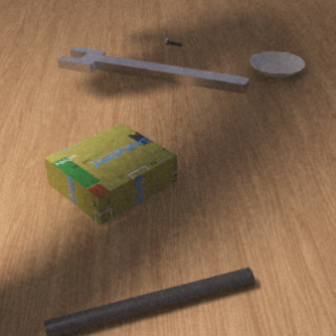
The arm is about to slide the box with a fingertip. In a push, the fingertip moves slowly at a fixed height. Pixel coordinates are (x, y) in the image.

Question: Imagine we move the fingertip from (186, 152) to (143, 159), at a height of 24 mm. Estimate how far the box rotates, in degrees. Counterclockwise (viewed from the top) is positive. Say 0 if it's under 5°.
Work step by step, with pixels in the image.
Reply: In the image, it goes mostly left.
The center of mass is at (111, 170). Projected to the push's height, it's at (111, 165).
The push's line passes through the center of mass.
Pushing left, through the center of mass, slides it with almost no turn.
Answer: 0
